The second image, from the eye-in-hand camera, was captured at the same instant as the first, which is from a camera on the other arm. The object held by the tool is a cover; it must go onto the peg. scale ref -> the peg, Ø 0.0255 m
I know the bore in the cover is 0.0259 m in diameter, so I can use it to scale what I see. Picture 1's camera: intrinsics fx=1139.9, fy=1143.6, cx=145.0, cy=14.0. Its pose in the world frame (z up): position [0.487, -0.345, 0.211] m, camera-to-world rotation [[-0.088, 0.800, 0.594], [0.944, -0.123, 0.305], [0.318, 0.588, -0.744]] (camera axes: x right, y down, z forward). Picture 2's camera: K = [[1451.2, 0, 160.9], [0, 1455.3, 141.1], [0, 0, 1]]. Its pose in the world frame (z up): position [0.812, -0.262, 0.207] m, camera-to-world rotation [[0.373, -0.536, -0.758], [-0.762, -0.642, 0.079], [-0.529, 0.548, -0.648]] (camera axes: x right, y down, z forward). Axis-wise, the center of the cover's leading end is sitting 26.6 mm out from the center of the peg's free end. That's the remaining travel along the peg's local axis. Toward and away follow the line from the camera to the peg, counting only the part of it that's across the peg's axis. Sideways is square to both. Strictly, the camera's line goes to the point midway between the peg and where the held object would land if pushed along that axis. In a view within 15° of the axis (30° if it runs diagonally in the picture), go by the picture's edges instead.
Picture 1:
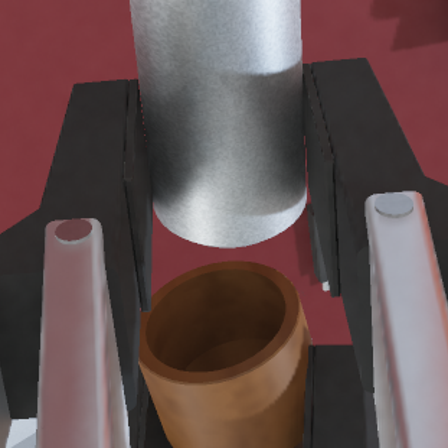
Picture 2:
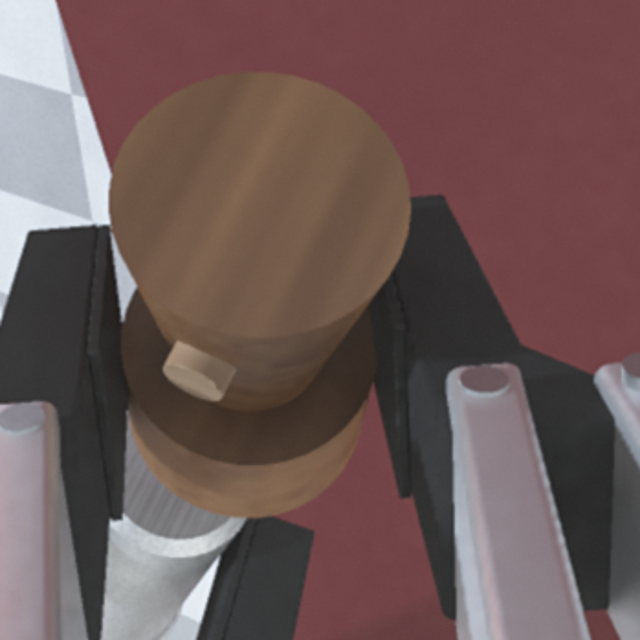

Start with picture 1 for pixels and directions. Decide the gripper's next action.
Swing the cover's tail end 11° to the left and 3° further from the camera, pivoting on its leading end. Shift the cover 4.2 mm to the right and 1.7 mm nearer to the camera. Then push it straight on.
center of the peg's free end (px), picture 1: (230, 204)
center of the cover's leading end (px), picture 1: (214, 318)
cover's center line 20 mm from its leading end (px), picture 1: (241, 398)
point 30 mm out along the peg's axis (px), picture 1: (240, 337)
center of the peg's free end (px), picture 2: (176, 467)
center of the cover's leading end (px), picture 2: (244, 403)
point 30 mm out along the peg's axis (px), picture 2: (216, 394)
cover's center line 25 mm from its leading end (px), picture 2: (249, 325)
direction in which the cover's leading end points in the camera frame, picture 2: [0.02, 0.52, 0.85]
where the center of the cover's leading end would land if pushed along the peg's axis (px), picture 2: (206, 466)
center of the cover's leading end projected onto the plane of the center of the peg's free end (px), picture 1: (204, 200)
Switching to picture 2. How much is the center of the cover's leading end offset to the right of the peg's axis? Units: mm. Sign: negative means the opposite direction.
3.7
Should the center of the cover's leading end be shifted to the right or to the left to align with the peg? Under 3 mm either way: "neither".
left
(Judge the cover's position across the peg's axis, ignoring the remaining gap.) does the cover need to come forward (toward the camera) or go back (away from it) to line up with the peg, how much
forward, 2.5 mm
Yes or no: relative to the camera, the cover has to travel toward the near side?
Yes
